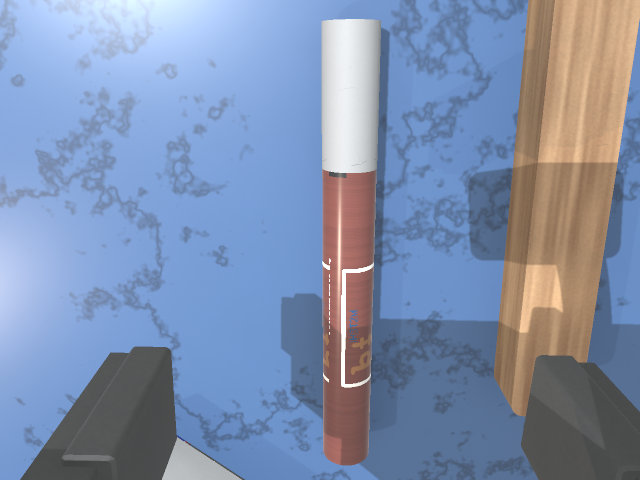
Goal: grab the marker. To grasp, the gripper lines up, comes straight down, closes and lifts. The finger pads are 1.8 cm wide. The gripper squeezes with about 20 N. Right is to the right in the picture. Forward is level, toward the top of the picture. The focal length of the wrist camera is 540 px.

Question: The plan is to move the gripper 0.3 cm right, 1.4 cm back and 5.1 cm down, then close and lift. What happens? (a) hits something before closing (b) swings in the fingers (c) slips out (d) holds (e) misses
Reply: e

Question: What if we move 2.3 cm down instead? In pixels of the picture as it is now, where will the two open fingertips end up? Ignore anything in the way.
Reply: (199, 338) and (491, 344)

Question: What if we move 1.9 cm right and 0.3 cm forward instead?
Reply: (273, 379) and (628, 386)

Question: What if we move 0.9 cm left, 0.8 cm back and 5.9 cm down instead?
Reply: (194, 302) and (420, 307)

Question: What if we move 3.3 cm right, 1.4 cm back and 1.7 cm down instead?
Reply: (339, 405) and (632, 411)
